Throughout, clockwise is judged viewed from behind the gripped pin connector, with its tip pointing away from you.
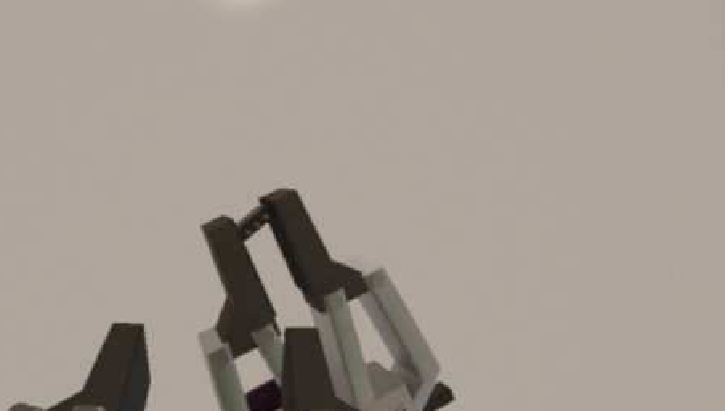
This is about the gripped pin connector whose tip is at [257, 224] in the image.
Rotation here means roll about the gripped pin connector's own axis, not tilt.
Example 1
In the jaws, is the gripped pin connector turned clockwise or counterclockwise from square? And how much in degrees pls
clockwise, 16°

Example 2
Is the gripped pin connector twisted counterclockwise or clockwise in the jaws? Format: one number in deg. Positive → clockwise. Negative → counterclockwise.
16
